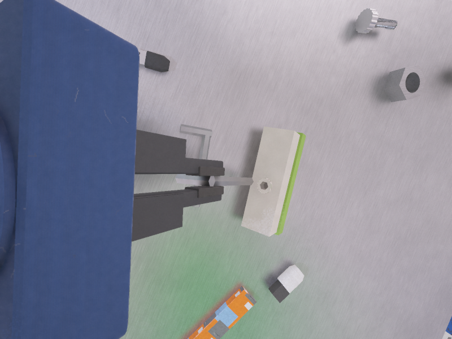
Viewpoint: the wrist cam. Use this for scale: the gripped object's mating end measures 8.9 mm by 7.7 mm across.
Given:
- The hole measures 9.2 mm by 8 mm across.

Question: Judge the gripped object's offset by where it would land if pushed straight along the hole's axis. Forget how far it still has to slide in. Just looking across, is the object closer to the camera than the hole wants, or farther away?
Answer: farther away
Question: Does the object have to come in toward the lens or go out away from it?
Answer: in
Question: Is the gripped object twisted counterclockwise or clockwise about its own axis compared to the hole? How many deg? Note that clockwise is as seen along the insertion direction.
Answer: Can't tell exactly from this view: somewhere between 1° clockwise and 27° counterclockwise. I'd look again from closer, or from another side.
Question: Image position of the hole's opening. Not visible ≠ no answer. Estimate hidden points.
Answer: (264,185)
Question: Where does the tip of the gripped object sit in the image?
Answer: (249,181)
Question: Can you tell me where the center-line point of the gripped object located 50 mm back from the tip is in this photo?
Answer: (225,180)
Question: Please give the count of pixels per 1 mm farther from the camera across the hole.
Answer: 0.9
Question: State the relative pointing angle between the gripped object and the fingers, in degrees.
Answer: 2°
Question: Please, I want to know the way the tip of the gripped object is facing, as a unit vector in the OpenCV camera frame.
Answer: [0.50, 0.05, 0.87]
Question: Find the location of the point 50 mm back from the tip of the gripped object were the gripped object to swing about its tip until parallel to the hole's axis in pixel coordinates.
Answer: (225,180)
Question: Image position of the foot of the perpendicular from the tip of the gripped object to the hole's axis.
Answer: (263,185)
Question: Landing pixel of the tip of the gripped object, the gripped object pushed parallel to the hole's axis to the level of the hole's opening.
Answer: (250,181)
